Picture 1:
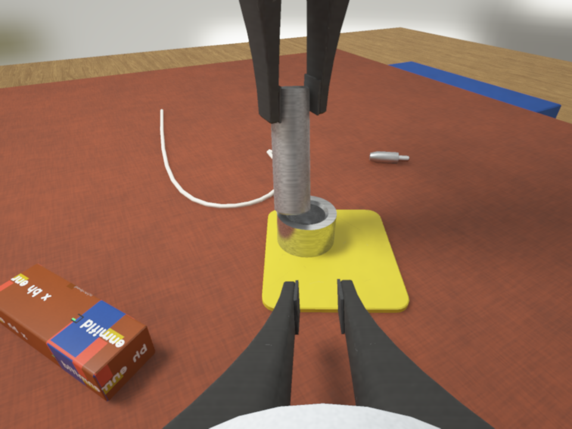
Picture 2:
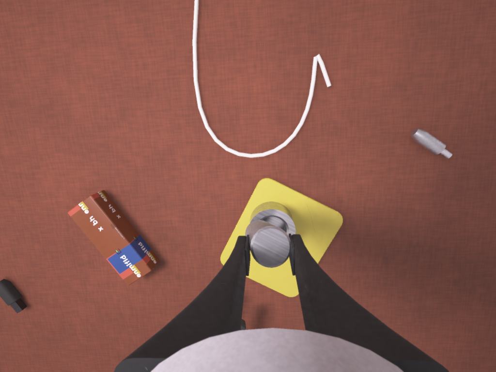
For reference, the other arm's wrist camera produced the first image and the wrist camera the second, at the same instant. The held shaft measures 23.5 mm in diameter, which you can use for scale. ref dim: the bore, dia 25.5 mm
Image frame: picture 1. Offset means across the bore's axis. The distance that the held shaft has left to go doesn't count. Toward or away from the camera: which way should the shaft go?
Away from the camera
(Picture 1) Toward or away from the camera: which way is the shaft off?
Toward the camera
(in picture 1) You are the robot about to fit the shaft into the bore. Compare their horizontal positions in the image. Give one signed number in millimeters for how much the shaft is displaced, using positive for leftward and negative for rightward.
+9 mm
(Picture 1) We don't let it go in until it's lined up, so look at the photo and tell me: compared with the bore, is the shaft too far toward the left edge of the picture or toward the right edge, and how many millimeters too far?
Toward the left edge, 9 mm
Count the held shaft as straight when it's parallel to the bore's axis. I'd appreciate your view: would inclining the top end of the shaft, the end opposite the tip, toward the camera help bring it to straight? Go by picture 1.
Yes
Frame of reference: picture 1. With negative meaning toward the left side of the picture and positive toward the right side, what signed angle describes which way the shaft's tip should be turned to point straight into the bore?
-3°
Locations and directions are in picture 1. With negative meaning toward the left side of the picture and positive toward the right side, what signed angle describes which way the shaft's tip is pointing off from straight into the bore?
+3°
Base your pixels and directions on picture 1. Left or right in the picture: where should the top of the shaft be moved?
Right
